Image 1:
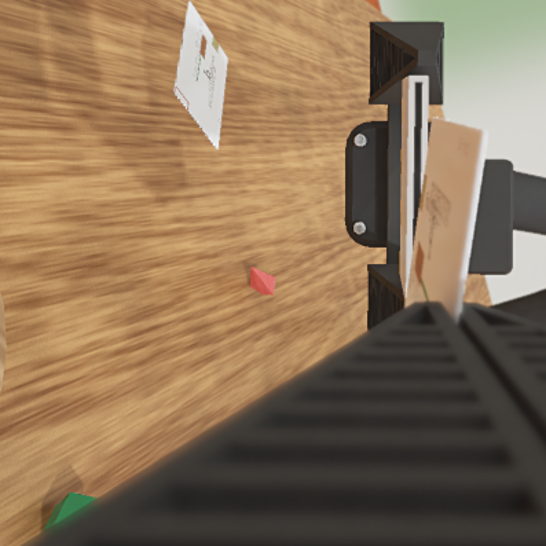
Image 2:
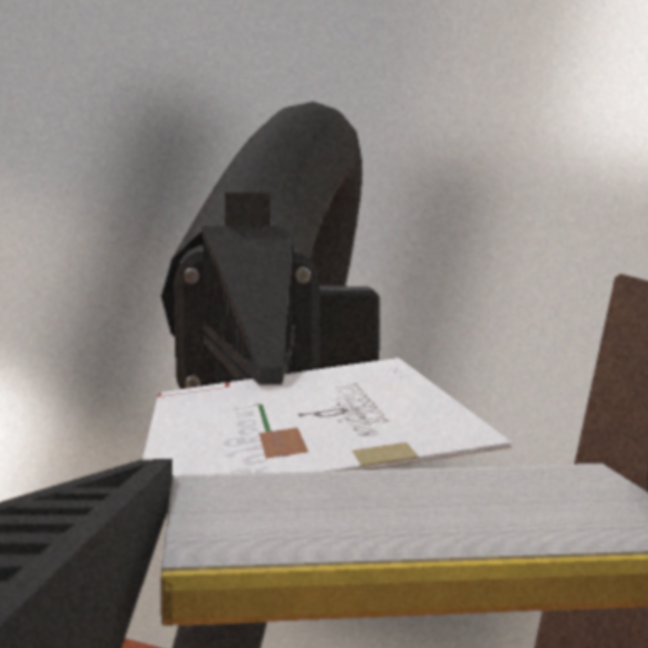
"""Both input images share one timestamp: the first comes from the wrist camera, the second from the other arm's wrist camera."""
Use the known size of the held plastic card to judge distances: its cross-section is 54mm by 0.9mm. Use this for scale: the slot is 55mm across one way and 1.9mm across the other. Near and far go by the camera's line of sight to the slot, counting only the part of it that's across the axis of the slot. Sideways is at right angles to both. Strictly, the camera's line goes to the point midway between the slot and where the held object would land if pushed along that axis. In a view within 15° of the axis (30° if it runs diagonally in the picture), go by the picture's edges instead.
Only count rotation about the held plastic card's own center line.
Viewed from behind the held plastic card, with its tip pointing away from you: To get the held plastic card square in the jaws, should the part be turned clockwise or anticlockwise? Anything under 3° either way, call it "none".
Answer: Anticlockwise

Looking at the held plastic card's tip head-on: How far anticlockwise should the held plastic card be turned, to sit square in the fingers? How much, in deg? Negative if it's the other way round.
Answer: -7
